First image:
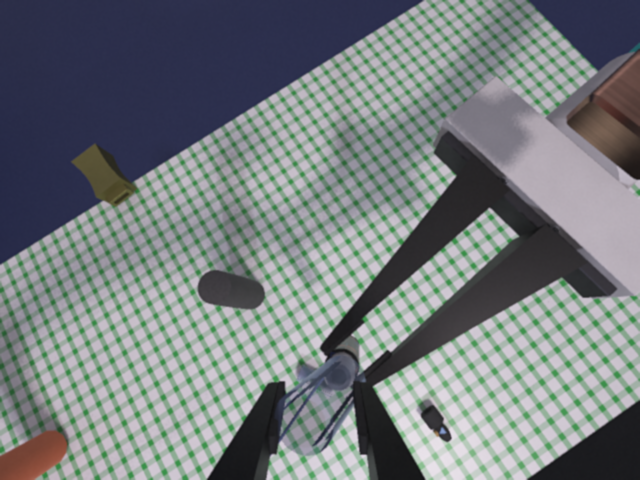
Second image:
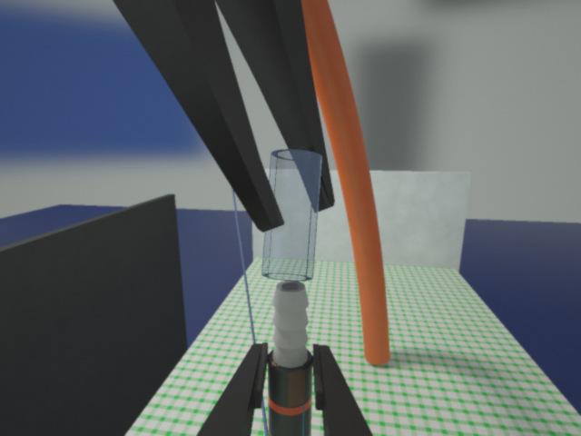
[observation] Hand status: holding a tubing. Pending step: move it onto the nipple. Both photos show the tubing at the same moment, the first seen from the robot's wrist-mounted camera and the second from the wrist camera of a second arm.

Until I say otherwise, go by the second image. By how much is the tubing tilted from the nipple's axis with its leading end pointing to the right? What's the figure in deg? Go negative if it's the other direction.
-4
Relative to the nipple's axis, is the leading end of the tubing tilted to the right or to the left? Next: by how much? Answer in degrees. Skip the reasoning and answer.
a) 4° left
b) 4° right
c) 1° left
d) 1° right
a
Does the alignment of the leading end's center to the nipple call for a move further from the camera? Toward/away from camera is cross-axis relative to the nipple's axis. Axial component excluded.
yes
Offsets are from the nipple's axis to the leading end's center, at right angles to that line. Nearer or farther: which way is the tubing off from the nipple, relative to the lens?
Nearer
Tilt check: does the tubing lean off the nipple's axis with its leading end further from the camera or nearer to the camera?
nearer
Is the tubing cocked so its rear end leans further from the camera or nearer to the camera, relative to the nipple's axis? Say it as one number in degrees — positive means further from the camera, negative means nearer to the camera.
14
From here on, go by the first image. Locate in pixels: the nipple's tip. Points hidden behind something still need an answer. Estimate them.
[338, 377]
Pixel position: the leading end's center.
[343, 378]
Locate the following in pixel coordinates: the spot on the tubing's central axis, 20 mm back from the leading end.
[328, 394]
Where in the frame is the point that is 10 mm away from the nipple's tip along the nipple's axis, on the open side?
[337, 381]
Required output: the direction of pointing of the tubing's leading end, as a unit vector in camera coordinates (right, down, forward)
[0.33, 0.07, 0.94]
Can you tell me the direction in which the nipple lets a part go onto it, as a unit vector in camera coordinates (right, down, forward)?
[0.11, 0.19, 0.98]
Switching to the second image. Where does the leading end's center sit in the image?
[287, 276]
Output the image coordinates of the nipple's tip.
[290, 286]
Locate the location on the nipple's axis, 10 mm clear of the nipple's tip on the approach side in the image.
[290, 261]
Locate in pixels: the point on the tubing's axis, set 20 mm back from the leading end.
[291, 223]
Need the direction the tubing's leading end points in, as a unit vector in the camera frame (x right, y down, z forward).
[-0.08, 1.00, -0.03]
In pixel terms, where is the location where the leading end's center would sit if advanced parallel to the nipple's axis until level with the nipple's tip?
[287, 287]
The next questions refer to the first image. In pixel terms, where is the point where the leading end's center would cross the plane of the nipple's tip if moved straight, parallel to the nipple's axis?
[343, 376]
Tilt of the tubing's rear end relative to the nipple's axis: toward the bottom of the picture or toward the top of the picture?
down
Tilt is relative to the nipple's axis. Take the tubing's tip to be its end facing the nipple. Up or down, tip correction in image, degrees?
Down 6°
